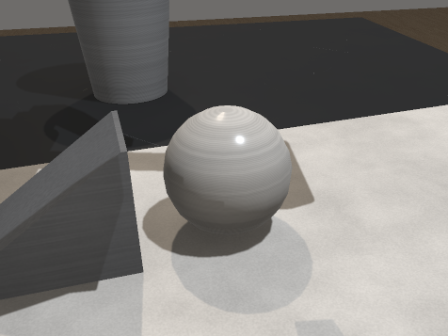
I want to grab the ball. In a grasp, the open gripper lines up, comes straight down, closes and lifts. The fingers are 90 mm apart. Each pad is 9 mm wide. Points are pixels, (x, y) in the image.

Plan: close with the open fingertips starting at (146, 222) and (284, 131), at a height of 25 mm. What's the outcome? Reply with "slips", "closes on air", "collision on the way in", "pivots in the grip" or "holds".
holds
